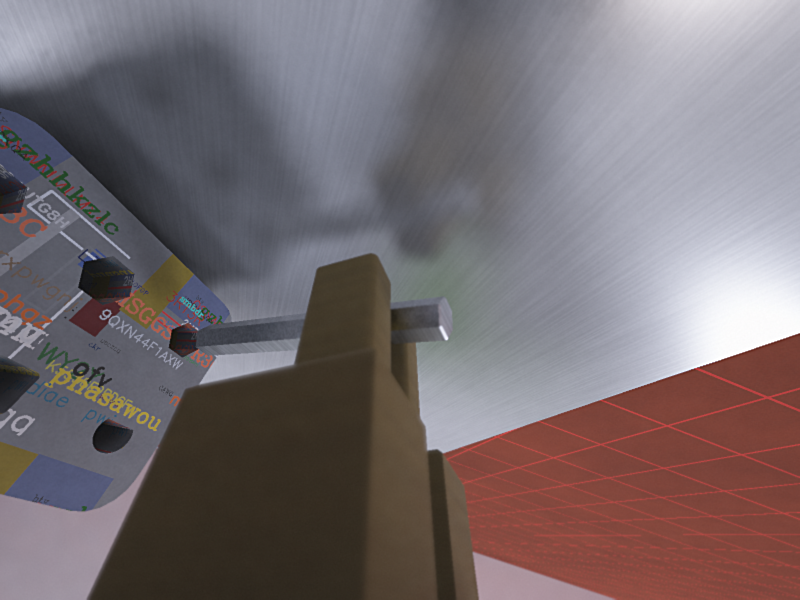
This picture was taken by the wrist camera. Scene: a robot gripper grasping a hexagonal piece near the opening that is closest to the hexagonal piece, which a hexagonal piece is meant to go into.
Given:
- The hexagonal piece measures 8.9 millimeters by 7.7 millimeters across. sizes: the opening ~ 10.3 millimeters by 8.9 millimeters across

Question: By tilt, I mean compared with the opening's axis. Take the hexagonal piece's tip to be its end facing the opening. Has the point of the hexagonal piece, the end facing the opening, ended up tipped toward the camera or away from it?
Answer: Away from it
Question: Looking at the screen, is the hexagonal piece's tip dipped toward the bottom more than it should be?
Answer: Yes
